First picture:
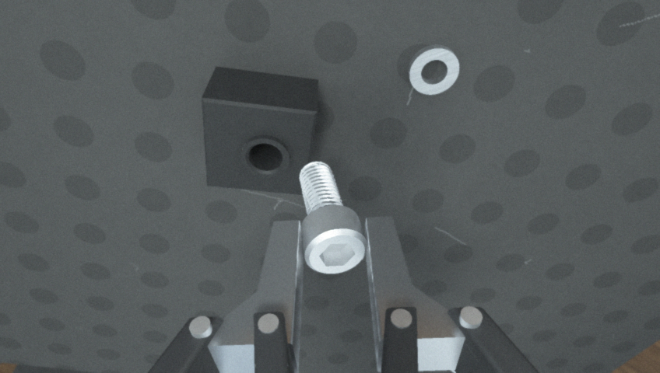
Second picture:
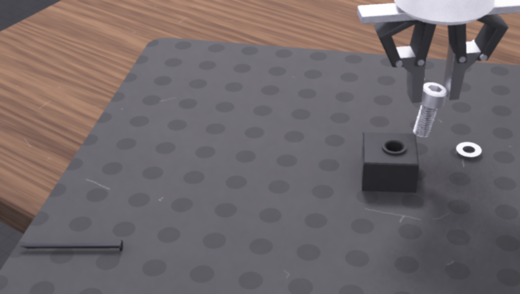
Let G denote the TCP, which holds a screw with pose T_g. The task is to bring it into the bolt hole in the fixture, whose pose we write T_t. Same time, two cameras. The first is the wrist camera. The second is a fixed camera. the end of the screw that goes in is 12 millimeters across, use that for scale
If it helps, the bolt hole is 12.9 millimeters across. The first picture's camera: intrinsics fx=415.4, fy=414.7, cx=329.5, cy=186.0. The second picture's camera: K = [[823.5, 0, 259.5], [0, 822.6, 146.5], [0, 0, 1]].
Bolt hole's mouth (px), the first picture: (265, 158)
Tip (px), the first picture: (315, 174)
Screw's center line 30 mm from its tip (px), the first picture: (331, 233)
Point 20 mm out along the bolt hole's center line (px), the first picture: (259, 194)
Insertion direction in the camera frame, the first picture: [-0.01, -0.65, 0.76]
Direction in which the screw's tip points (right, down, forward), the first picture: [-0.19, -0.62, 0.76]
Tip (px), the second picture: (420, 133)
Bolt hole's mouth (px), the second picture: (394, 145)
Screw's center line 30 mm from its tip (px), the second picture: (431, 98)
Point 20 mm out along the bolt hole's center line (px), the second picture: (396, 123)
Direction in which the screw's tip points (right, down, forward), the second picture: [-0.15, 0.81, 0.56]
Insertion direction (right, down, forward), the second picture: [0.03, 0.81, 0.59]
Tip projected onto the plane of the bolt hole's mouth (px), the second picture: (419, 144)
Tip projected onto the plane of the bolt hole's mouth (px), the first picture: (315, 157)
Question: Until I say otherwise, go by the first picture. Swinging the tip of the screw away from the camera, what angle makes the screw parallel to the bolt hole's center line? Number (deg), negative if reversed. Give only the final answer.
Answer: -2.5
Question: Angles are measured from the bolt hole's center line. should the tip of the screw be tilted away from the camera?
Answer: no
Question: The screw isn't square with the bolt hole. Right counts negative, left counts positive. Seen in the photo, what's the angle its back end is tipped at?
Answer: -10.0°
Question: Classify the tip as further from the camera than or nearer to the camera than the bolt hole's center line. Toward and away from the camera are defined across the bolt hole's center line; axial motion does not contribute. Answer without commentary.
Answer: Nearer
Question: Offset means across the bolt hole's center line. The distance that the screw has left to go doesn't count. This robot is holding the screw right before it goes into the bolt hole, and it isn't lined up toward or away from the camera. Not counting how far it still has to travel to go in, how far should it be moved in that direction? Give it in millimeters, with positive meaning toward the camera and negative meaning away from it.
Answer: -3 mm
